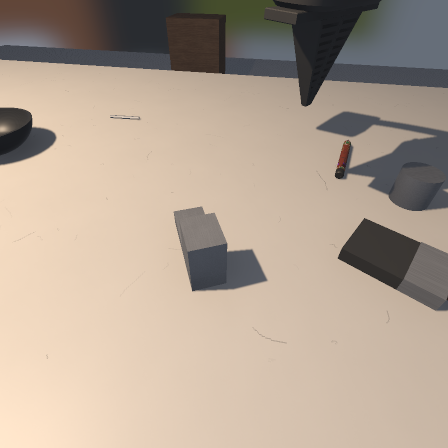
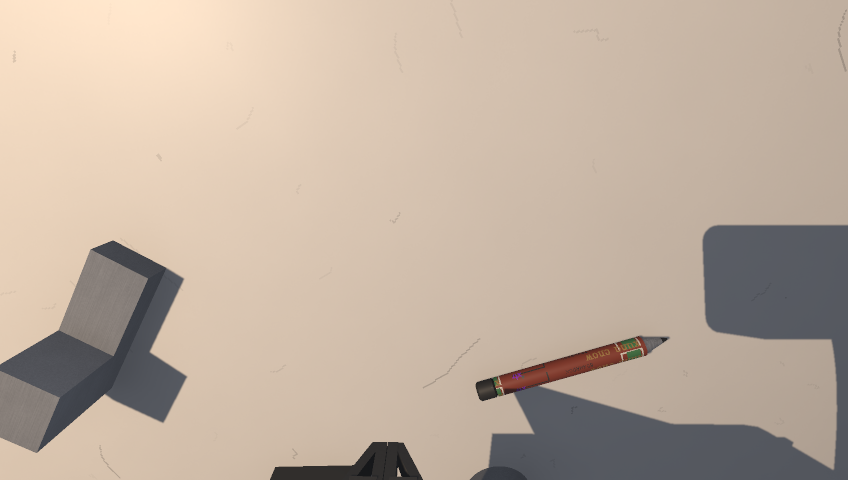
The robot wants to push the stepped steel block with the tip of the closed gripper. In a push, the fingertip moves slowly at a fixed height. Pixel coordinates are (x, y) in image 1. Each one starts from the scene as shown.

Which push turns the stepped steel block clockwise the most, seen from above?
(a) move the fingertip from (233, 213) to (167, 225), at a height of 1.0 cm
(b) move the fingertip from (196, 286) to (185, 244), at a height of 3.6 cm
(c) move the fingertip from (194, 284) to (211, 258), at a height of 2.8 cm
(b)
